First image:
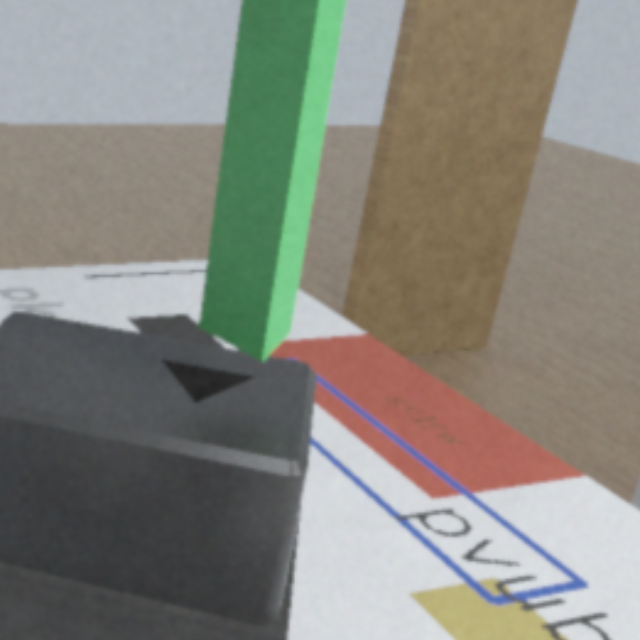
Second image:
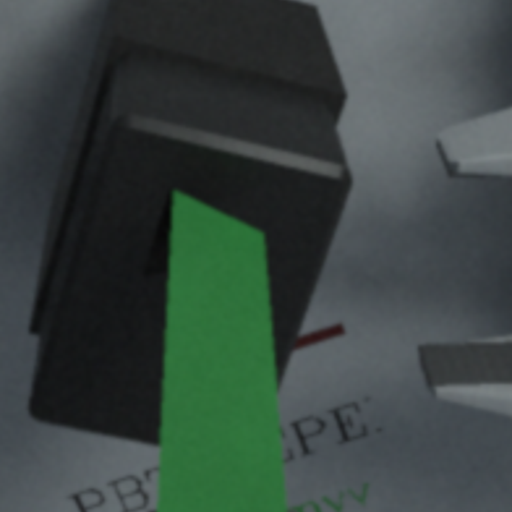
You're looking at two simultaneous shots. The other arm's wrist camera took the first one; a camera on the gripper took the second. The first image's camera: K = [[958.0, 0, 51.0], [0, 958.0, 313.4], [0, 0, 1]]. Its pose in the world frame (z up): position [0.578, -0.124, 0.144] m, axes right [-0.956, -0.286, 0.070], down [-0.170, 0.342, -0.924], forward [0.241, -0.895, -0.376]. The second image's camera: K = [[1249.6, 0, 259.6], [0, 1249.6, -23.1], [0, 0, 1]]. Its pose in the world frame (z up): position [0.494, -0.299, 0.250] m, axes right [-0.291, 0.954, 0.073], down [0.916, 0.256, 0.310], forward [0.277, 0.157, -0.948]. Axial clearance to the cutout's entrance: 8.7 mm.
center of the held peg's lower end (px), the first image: (249, 340)
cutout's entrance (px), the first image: (204, 378)
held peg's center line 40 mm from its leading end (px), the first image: (289, 84)
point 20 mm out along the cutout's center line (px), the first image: (220, 264)
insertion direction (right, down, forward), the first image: [-0.07, 0.92, 0.38]
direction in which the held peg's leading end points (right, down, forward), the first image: [-0.07, 0.94, 0.35]
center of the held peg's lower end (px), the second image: (204, 235)
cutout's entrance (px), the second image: (184, 240)
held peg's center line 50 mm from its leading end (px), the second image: (204, 462)
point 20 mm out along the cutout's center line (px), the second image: (186, 311)
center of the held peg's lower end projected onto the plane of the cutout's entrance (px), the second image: (203, 206)
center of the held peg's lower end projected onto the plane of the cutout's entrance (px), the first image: (242, 389)

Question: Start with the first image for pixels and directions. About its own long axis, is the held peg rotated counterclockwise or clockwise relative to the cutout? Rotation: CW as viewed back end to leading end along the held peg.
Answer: counterclockwise

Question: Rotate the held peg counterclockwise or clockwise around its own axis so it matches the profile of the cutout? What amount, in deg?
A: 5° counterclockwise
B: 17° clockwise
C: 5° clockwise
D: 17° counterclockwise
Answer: B

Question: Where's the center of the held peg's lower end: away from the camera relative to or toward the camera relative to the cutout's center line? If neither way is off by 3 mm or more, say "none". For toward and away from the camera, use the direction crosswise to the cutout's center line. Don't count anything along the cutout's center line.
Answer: none

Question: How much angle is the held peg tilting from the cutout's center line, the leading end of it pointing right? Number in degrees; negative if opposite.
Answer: 0

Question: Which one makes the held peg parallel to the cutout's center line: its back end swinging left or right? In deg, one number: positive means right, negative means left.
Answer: 0

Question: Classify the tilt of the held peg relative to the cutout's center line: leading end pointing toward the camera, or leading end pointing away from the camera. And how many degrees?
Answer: toward, 2°

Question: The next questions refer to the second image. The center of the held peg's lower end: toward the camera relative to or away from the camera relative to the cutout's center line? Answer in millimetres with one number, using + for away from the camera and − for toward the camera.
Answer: -5.7

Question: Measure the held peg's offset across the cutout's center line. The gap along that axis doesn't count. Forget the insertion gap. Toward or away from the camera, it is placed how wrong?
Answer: Too much toward the camera

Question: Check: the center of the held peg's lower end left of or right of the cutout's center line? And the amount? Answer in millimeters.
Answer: right, 3.2 mm
